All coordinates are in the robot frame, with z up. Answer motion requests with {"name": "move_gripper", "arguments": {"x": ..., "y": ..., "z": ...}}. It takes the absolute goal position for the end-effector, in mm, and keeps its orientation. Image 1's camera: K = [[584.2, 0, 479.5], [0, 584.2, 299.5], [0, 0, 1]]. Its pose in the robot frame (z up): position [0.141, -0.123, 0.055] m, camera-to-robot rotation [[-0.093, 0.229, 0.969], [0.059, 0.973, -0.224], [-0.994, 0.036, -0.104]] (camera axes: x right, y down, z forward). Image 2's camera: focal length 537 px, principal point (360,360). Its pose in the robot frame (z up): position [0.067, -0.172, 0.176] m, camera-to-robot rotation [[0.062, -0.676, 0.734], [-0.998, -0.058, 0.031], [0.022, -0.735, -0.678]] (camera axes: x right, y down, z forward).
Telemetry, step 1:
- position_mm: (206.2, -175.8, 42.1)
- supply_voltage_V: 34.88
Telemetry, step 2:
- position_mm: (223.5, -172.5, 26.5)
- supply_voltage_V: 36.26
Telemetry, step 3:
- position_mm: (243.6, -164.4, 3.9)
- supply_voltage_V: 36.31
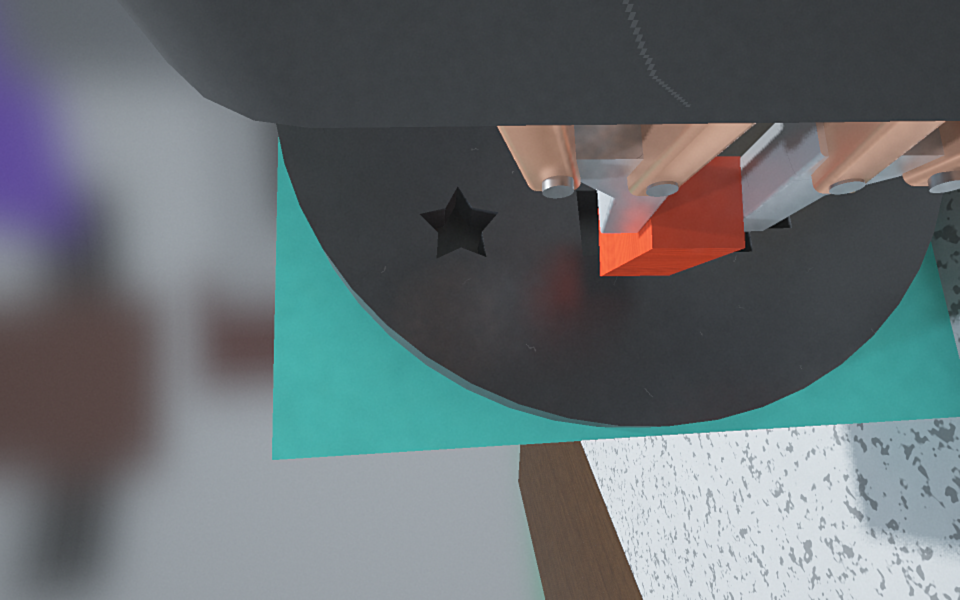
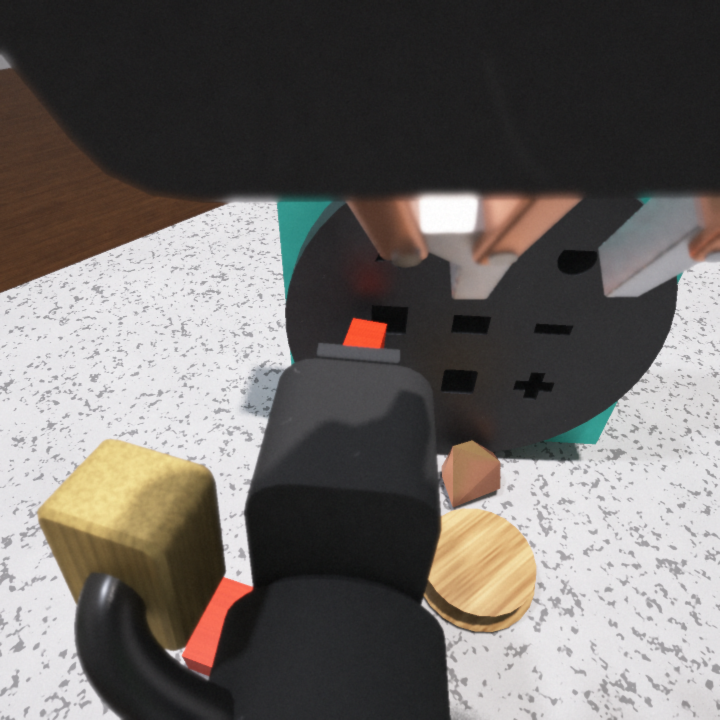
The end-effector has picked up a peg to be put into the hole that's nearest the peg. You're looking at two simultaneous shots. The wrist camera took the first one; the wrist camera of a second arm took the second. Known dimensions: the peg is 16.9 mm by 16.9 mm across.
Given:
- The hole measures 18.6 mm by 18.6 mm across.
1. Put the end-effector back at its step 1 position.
{"name": "move_gripper", "arguments": {"x": 206.2, "y": -175.8, "z": 42.1}}
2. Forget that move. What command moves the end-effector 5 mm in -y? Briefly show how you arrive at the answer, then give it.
Now at (243.6, -164.4, 3.9)
Move by (0.0, -5.0, 0.0)
x: 243.6 + 0.0 = 243.6
y: -164.4 - 5.0 = -169.4
z: 3.9 + 0.0 = 3.9
Answer: {"name": "move_gripper", "arguments": {"x": 243.6, "y": -169.4, "z": 3.9}}
